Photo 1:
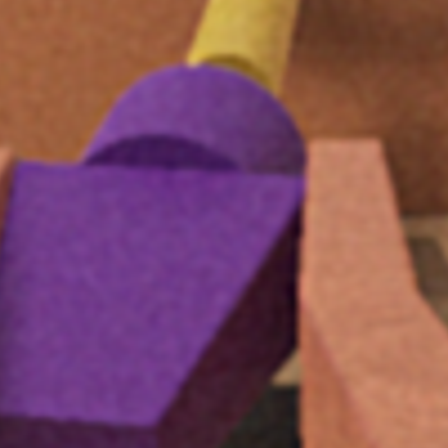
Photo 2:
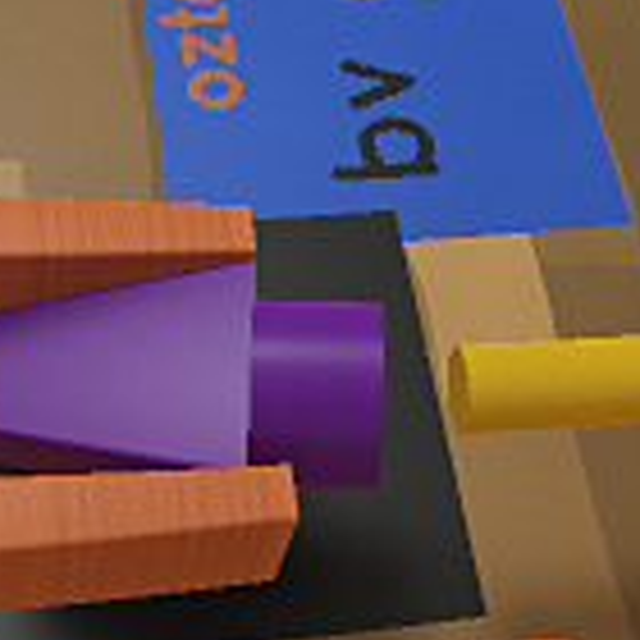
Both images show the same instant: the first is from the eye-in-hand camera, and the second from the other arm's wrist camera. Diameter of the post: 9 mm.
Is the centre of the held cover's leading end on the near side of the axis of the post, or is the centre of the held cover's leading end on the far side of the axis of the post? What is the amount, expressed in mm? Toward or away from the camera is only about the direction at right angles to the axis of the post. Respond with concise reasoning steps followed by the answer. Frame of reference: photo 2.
Photo 2: leading end at (380, 396), post at (458, 390)
Photo 1: leading end at (204, 165), post at (226, 101)
Let g be the gap along the axis, d the offset away from photo 2's camera, and s the offset downward in photo 2
s ≈ 0.3 mm
In photo 2 it looks 7.9 mm out along the axis: 0.97 g + 0.24 d = 7.9
In photo 1 it looks 5.6 mm out along the axis: 0.37 g + 0.91 d + 0.17 s = 5.6
Solving: g = 7.4 mm, d = 3.1 mm
So: far side, 3.1 mm
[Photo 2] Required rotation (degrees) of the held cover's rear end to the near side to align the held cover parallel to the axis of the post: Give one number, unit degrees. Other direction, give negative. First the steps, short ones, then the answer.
If it were straight, the held cover would be seen about 79° from end-on
It's seen about 87° from end-on
Its rear end leans 87 - 79 = 8° to the far side, so its leading end points to the near side
So: 8
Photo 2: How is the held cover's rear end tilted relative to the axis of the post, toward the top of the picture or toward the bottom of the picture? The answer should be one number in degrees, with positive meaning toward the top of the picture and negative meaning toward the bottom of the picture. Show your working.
Leading end at (380, 396)
30 mm back along its center line: (84, 388)
If it were straight, that would be at (82, 407)
The difference has a component of 19.4 px toward the top of the picture
At about 9.93 px/mm, that's 19.4 / 9.93 = 2.0 mm
Its rear end leans asin(2.0 / 30) = 4° that way, so its leading end points toward the bottom of the picture
So: 4
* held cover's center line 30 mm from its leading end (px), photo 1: (107, 368)
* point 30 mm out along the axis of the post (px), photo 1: (184, 248)
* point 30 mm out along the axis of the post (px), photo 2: (158, 402)
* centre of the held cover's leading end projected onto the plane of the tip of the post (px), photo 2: (450, 393)
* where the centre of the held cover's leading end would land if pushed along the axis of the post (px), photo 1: (214, 132)
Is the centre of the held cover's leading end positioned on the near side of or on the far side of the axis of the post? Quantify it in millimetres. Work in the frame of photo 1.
far side, 3.1 mm
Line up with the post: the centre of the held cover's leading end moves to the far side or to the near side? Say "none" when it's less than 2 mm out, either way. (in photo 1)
near side
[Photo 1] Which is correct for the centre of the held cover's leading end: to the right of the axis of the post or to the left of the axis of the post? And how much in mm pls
left, 0.3 mm
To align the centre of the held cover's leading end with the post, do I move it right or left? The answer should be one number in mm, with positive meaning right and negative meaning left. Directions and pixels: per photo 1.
0.3
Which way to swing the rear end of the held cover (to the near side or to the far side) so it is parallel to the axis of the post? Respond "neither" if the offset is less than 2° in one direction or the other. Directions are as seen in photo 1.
near side
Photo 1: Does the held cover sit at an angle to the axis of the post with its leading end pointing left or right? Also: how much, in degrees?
right, 5°
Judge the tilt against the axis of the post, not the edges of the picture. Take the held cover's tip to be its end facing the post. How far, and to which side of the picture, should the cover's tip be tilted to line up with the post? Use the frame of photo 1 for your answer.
5° to the left
